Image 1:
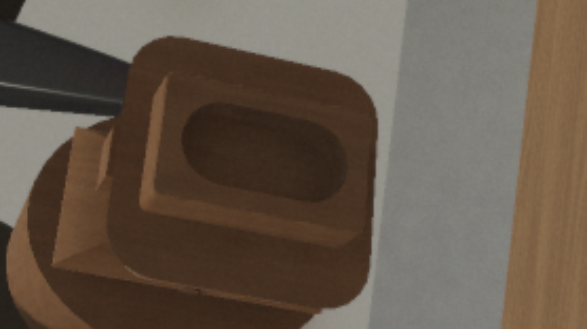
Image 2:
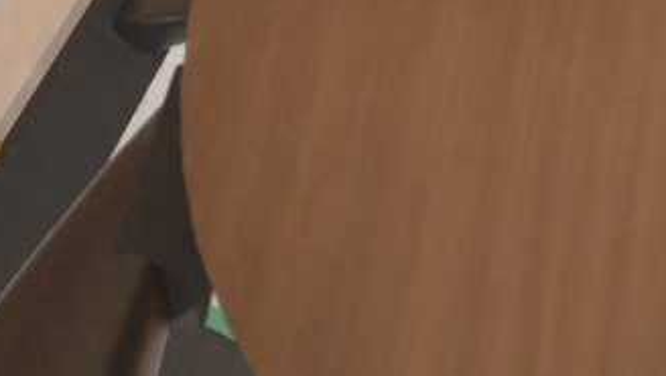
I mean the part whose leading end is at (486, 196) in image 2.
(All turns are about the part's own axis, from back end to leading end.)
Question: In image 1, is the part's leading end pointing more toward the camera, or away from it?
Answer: Toward

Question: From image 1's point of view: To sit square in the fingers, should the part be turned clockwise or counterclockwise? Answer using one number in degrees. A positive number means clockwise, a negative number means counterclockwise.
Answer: 12

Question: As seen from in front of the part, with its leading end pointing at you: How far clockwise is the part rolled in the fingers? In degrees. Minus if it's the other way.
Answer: -12
